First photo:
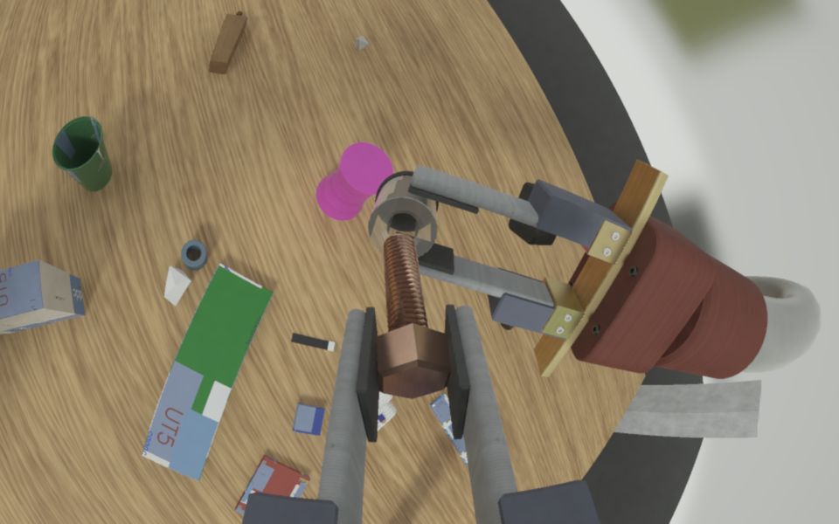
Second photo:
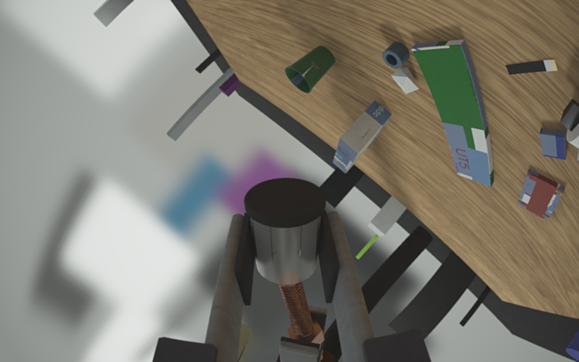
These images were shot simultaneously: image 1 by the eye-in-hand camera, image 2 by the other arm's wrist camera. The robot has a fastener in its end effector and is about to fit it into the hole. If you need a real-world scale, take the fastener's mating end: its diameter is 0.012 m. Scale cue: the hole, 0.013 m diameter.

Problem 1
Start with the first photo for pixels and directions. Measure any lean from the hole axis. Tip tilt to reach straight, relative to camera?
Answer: 12.5° away from the camera.

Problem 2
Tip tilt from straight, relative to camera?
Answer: 12.5° toward the camera.

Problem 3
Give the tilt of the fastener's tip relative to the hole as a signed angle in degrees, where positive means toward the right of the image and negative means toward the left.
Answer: -9.7°

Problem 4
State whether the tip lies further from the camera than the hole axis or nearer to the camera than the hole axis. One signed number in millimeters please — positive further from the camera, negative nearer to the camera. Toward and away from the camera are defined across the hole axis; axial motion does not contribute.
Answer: 1

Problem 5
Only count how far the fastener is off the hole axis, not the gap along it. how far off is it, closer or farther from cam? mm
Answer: farther, 1 mm
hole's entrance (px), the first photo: (402, 230)
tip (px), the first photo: (399, 245)
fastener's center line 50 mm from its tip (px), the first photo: (412, 367)
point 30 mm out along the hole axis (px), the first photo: (396, 268)
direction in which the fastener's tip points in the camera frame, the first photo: [-0.11, -0.68, 0.72]
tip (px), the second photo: (288, 278)
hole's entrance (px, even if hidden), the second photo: (286, 261)
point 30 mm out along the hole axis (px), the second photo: (287, 298)
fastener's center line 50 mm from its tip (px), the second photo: (306, 336)
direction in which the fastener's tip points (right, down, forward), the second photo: [-0.21, -0.94, -0.27]
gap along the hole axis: 12 mm
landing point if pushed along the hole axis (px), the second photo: (288, 261)
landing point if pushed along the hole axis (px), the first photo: (401, 231)

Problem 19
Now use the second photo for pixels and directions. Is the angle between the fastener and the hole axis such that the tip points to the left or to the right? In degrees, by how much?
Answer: left, 11.1°
